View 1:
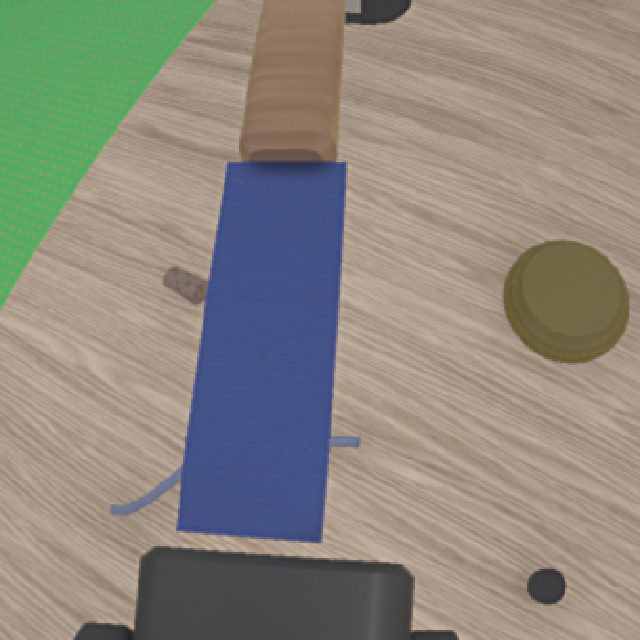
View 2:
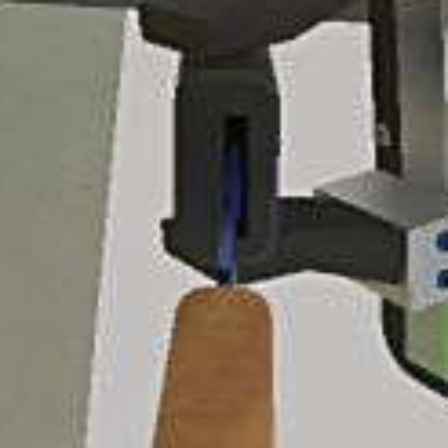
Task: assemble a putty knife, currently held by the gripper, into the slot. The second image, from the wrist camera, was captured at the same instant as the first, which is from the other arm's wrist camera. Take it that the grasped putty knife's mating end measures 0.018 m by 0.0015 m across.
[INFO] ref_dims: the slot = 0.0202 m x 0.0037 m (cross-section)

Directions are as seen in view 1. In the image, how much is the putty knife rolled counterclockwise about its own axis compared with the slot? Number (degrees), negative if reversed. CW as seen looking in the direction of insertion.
0
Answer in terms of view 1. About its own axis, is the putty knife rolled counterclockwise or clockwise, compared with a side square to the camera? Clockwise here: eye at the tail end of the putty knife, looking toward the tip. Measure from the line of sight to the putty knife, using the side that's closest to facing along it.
clockwise
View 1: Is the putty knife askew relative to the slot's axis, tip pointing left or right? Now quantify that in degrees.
left, 1°
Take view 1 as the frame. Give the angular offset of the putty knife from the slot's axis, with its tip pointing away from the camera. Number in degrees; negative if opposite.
-2
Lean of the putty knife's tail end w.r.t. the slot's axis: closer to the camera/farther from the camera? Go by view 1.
farther
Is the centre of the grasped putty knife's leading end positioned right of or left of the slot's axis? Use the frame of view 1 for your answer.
left
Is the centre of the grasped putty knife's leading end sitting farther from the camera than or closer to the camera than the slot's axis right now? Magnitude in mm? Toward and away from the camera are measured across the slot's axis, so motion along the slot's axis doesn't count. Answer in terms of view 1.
farther, 1 mm
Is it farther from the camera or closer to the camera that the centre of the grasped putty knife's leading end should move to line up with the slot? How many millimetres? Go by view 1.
closer, 1 mm
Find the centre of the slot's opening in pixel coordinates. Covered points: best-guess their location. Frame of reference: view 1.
(266, 557)
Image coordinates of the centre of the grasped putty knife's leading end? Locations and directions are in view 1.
(247, 537)
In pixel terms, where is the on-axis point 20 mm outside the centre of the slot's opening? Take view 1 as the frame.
(279, 397)
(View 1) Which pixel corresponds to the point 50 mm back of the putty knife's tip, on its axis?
(283, 193)
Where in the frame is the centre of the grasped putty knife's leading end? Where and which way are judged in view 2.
(233, 199)
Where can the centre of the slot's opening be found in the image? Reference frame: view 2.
(234, 179)
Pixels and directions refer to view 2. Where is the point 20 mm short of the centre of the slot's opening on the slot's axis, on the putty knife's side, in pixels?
(236, 220)
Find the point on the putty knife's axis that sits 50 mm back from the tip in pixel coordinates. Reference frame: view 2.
(224, 321)
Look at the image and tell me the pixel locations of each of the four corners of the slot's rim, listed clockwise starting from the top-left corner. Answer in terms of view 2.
(223, 118), (247, 118), (245, 239), (222, 239)
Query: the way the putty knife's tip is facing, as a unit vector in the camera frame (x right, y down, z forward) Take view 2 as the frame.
[0.06, -0.33, 0.94]
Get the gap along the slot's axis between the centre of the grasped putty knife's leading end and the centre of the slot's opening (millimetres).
2 mm
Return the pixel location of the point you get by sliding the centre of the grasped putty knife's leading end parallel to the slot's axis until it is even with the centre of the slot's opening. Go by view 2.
(233, 194)
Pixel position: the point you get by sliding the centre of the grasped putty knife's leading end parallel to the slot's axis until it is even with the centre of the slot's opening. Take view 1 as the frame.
(246, 556)
